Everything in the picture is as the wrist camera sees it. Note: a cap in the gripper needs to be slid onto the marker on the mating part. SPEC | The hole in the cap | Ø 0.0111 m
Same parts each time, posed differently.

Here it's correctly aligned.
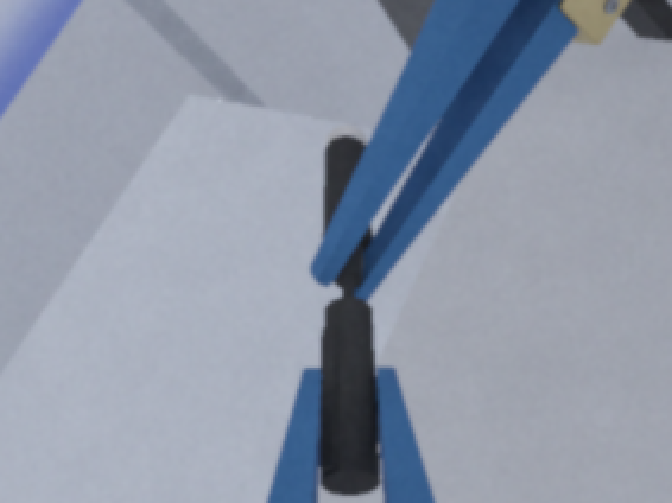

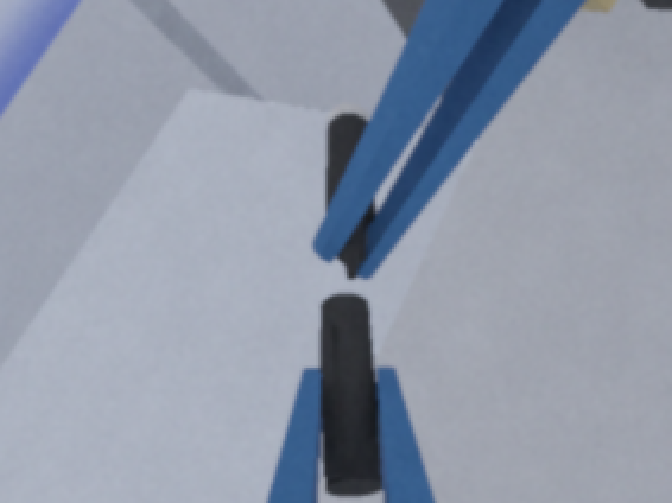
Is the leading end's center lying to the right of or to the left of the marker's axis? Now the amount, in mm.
2.1 mm left
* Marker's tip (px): [351, 276]
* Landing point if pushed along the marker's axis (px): [344, 287]

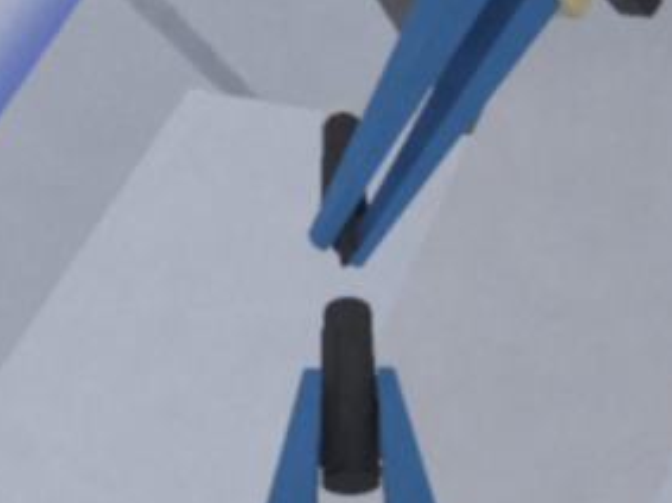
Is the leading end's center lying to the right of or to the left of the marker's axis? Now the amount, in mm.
0.7 mm right
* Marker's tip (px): [344, 264]
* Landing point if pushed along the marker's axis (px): [346, 263]

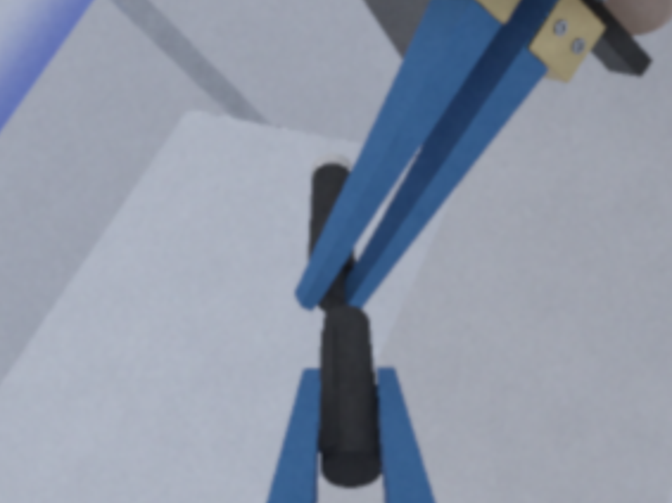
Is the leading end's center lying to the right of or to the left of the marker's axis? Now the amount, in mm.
4.6 mm right
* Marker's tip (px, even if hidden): [330, 325]
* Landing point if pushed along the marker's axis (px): [346, 313]

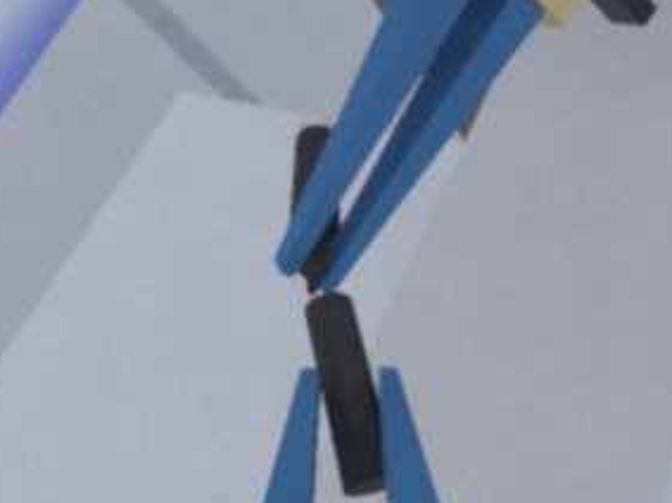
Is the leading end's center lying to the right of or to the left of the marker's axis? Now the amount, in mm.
4.6 mm right
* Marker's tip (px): [312, 292]
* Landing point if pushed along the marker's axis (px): [328, 293]

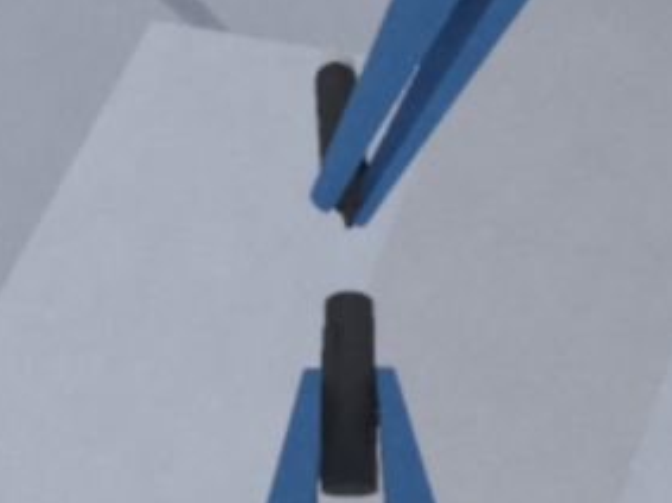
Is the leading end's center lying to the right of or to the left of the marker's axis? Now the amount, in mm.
1.9 mm left
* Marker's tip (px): [349, 226]
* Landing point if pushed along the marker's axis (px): [342, 226]

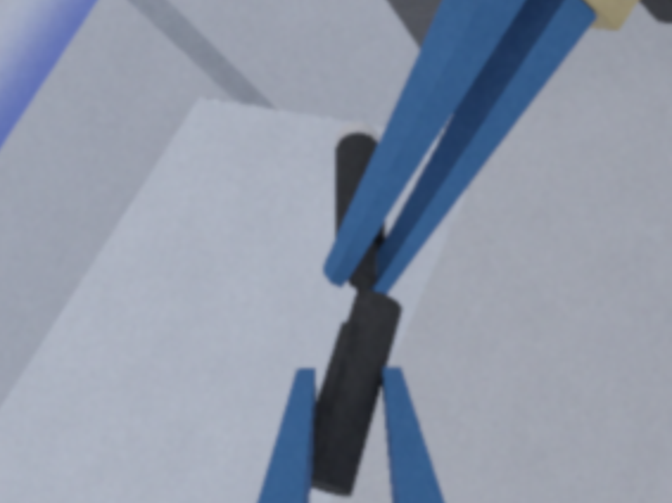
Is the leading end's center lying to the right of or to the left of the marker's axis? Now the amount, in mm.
4.3 mm right
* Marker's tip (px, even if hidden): [362, 301]
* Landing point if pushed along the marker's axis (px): [378, 296]

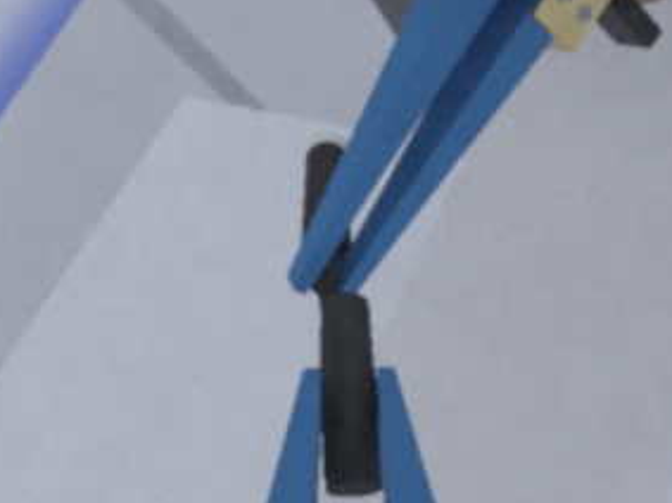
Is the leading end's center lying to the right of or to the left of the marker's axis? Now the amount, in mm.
5.6 mm right
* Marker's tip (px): [324, 308]
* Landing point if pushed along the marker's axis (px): [344, 298]
